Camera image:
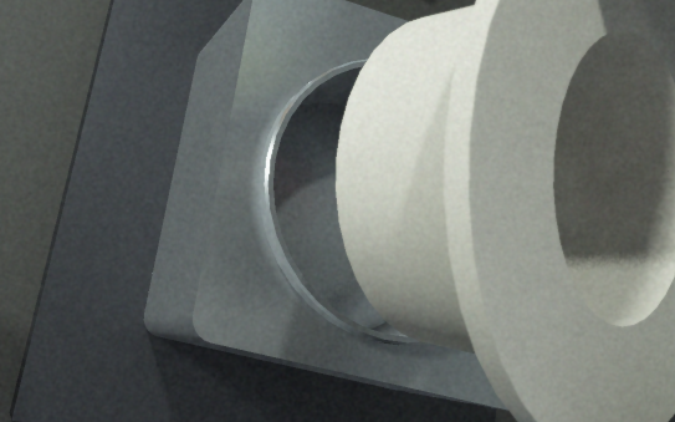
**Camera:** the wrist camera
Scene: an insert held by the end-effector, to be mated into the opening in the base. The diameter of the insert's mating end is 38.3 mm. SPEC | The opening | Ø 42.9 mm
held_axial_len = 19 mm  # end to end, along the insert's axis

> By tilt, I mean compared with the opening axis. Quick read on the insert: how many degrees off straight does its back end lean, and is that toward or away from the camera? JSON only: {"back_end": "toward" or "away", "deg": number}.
{"back_end": "away", "deg": 16}
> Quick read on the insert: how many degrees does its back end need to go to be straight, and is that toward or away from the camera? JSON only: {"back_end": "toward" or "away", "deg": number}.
{"back_end": "toward", "deg": 16}
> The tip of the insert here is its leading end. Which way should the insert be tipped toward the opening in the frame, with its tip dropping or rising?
dropping
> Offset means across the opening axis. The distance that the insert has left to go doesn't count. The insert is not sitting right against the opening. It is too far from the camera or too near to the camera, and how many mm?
Too near to the camera, by 10 mm.
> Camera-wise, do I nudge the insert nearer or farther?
farther
